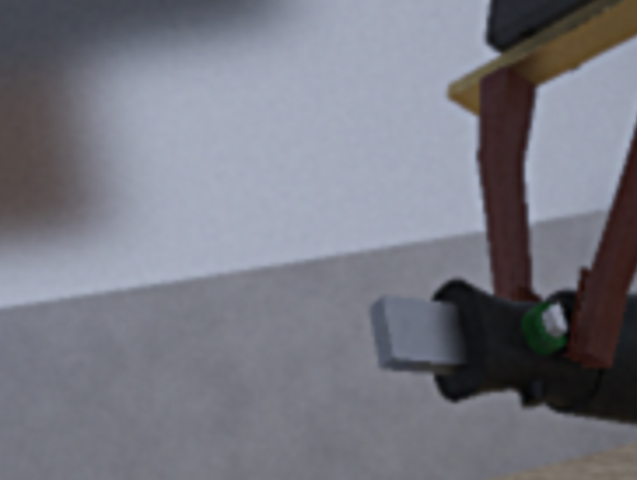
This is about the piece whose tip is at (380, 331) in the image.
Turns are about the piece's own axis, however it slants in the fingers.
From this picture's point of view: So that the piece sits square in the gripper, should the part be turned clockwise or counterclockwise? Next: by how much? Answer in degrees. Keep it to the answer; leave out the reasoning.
18 degrees clockwise
